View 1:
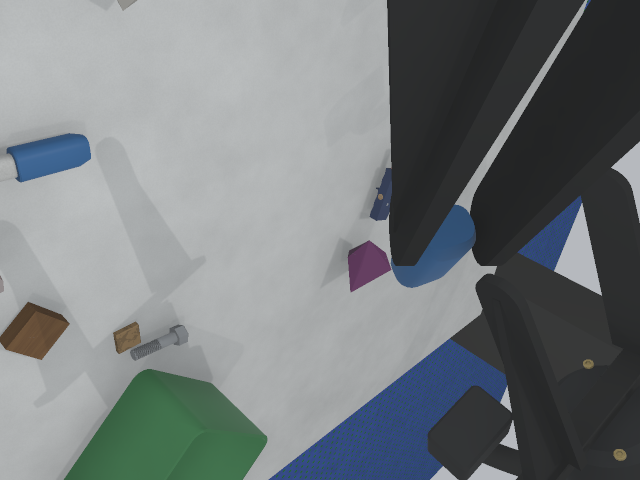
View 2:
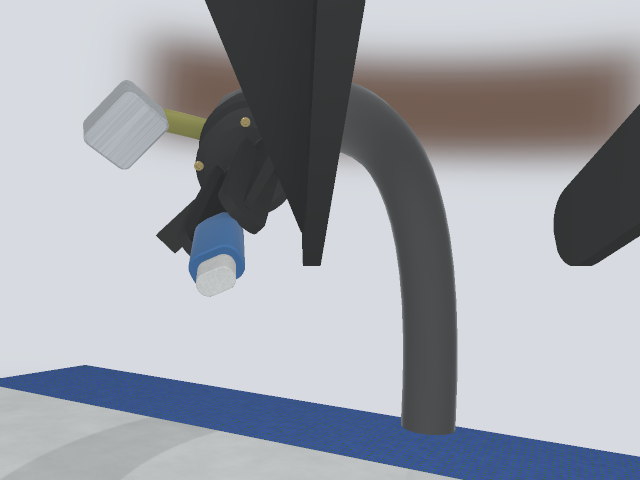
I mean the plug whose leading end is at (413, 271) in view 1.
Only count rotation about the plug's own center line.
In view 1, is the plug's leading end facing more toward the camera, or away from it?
away
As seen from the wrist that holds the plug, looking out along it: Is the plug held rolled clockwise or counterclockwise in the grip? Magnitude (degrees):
counterclockwise, 19.7 degrees
